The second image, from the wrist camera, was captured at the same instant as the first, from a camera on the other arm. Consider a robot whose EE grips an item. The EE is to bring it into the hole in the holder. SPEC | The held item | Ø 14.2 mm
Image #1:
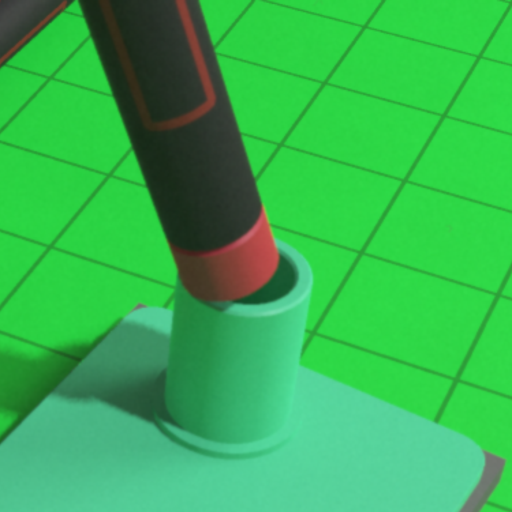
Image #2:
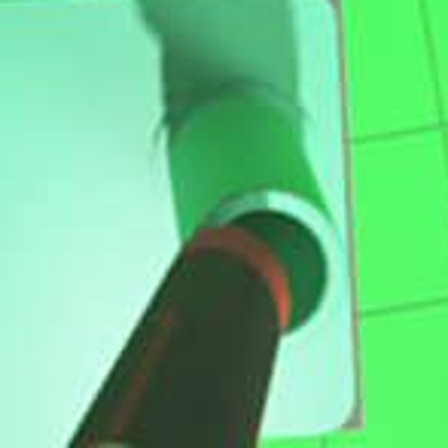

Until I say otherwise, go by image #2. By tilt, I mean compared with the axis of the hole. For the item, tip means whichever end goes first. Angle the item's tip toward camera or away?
toward

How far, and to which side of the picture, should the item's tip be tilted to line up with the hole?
9.7° to the left
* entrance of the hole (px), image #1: [245, 270]
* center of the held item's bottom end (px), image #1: [230, 271]
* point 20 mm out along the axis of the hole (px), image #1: [260, 157]
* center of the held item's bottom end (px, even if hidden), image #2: [227, 292]
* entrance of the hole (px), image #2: [265, 273]
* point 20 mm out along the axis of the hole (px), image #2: [296, 386]
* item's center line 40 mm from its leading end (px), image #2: [171, 437]
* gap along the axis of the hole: 3.3 mm
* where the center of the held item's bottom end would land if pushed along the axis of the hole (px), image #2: [223, 275]
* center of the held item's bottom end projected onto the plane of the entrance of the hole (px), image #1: [228, 288]
